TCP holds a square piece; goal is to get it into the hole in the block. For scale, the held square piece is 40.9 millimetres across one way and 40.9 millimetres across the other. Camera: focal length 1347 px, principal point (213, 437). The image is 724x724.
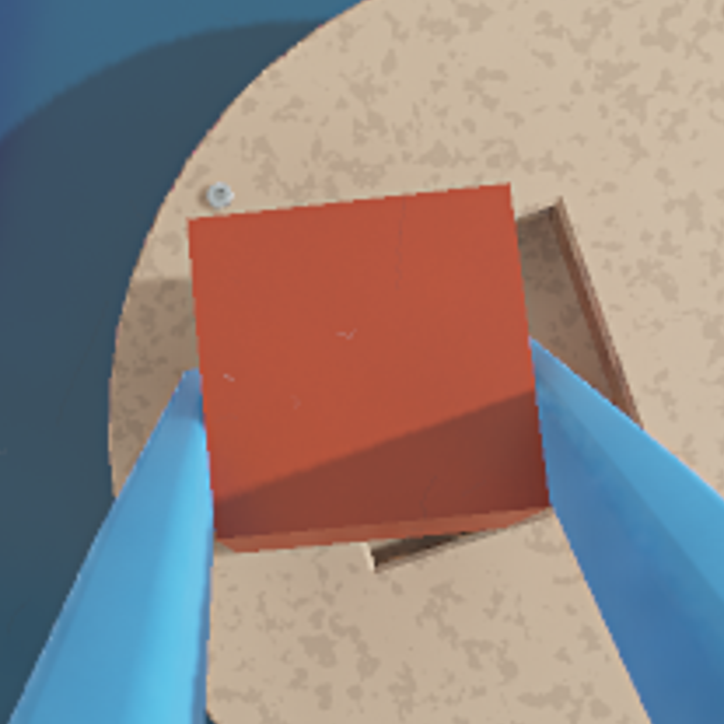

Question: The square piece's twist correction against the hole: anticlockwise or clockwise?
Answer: The twist correction is anticlockwise.

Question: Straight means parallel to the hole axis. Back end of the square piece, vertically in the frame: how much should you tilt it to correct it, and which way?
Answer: 5°, down

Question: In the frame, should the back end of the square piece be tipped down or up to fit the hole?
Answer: down

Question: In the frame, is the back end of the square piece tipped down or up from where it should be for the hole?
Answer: up

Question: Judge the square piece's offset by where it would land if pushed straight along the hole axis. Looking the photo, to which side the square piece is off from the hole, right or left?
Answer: Left

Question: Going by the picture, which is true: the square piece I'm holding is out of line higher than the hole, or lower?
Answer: lower

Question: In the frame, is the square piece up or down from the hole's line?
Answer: It's down from the line in the frame.

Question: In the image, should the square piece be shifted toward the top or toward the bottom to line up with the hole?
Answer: Toward the top
